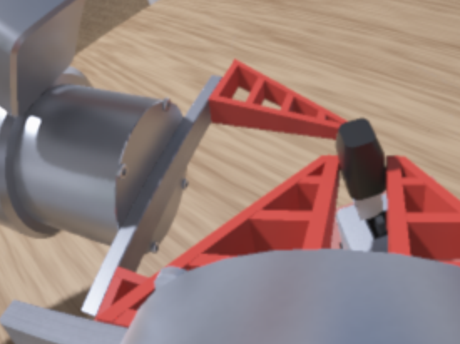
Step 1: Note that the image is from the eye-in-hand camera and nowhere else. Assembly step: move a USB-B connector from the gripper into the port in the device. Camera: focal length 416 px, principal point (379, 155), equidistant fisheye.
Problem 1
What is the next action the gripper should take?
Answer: Swing the USB-B connector's upper end 3° away from the viewer, pivoting on its leading end. Turn it 2° anticlockwise, as seen from its upper end. Shift the USB-B connector 4 mm to the right and 1 mm away from the viewer. Then slide it straight in.
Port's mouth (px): (381, 222)
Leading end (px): (368, 206)
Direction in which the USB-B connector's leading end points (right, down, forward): [0.06, 0.65, 0.76]
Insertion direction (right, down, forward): [0.05, 0.69, 0.72]
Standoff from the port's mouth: 11 mm
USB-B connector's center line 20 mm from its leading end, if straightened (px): (362, 159)
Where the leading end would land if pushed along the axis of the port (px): (370, 227)
